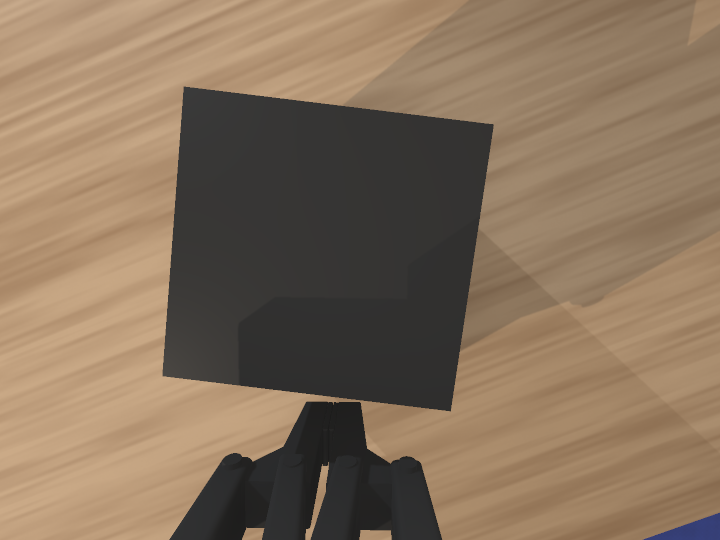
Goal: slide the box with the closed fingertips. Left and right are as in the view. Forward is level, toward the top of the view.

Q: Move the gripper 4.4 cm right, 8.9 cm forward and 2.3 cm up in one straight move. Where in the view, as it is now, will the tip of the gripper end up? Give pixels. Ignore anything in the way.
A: (487, 147)

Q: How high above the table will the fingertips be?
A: 4.1 cm

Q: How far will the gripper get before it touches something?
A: About 2.1 cm

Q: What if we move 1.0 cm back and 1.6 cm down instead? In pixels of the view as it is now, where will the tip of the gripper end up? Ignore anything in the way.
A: (336, 420)
